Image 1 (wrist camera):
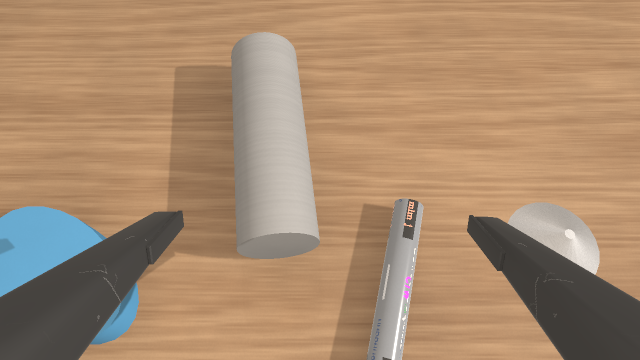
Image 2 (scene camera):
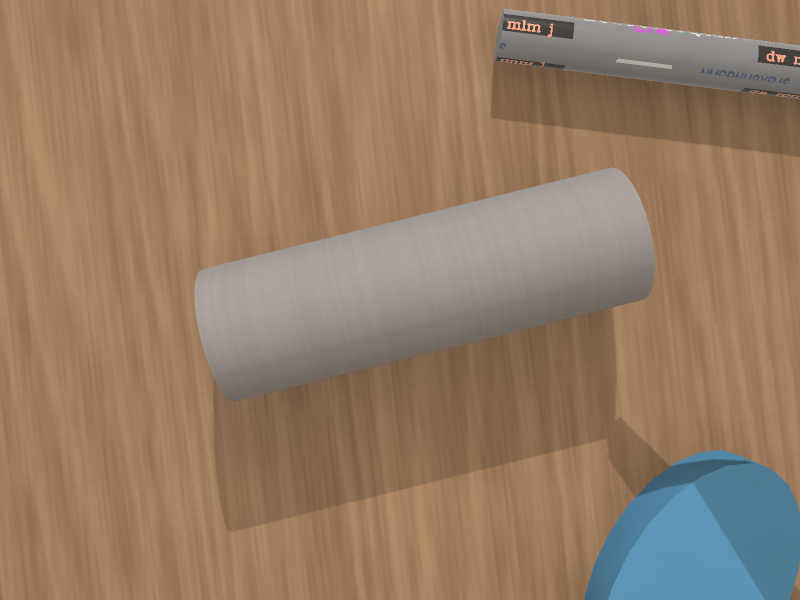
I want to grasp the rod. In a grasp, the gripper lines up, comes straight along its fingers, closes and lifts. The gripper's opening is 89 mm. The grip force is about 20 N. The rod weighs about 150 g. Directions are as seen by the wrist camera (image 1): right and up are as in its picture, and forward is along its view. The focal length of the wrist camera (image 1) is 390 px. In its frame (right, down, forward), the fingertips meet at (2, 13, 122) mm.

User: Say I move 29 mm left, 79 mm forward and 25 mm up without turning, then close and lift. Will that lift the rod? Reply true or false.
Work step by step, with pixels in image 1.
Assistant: Open fingertips: (181, 155) and (353, 158)
Their height above the table: 35 mm
Way in: clear.
The fingers overlap it by 12 mm from their tips.
They meet a corner or a slope.
That's too steep for friction to hold.
Answer: false

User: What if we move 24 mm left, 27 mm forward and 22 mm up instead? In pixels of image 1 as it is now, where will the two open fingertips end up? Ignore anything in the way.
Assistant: (145, 153) and (377, 156)

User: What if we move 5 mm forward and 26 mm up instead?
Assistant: (188, 136) and (462, 140)
